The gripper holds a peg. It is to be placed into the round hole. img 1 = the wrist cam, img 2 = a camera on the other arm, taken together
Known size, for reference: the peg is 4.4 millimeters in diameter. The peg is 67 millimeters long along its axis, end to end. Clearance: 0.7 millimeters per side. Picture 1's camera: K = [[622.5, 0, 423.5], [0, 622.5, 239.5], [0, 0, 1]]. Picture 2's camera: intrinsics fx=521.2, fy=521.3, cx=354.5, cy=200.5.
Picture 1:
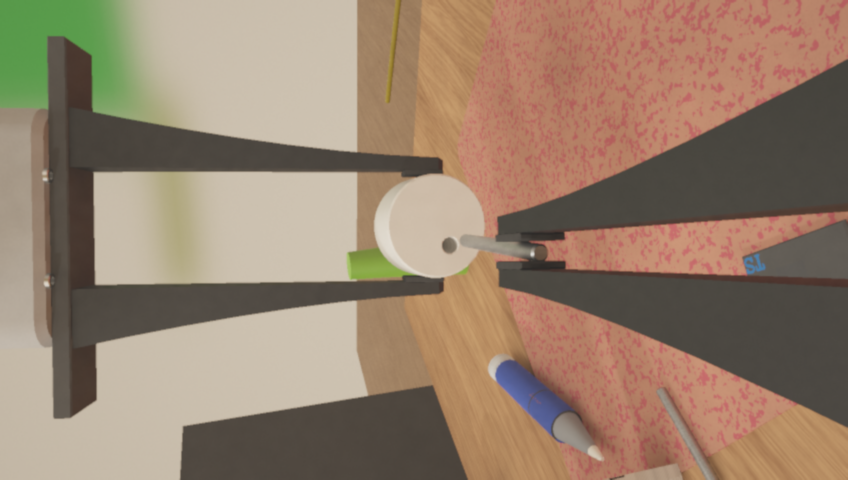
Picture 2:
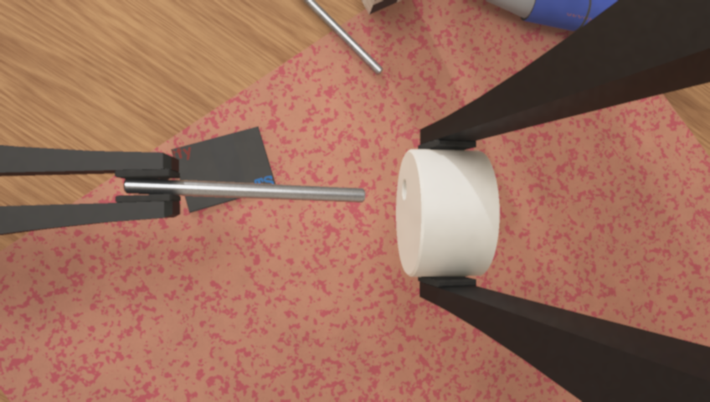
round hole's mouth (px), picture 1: x=450, y=245
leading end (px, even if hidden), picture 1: x=465, y=240
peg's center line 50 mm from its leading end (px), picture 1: x=515, y=248
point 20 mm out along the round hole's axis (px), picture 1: x=470, y=246
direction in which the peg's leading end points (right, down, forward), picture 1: [-0.19, -0.04, 0.98]
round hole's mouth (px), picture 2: x=404, y=189
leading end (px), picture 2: x=364, y=195
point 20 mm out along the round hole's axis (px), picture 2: x=337, y=188
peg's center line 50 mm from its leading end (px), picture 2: x=189, y=188
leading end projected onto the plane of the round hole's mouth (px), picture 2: x=403, y=195
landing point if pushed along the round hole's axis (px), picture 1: x=453, y=240

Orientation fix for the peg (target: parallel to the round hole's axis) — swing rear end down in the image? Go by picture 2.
yes

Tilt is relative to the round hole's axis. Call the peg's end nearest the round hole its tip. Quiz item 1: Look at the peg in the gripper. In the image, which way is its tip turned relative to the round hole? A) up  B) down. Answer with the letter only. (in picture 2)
B

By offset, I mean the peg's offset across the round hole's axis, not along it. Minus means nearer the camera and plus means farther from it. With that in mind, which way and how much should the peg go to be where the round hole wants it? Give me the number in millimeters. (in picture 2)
-1 mm

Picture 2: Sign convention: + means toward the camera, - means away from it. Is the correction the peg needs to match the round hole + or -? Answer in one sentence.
The correction is +.

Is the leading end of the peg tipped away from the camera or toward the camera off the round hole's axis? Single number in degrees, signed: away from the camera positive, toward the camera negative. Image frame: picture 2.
5.7
